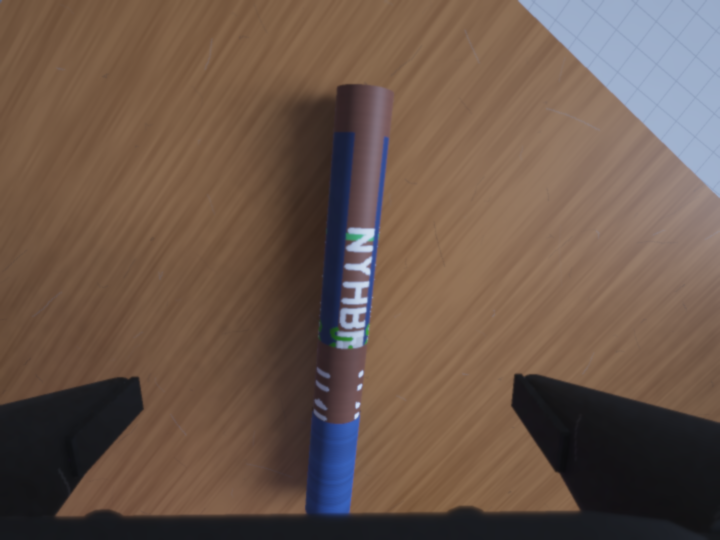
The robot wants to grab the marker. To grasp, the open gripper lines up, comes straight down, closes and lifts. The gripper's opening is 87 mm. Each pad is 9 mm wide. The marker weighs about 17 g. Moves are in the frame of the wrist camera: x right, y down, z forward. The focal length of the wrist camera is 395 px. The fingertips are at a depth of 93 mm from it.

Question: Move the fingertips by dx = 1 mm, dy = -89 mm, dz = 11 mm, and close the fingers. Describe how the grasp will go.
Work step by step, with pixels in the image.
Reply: Open fingertips: (170, 41) and (501, 41)
Their height above the table: 11 mm
Way in: clear.
Between the pads: nothing. They close 6 mm to the side of it.
Answer: The fingers miss it, and close on air.
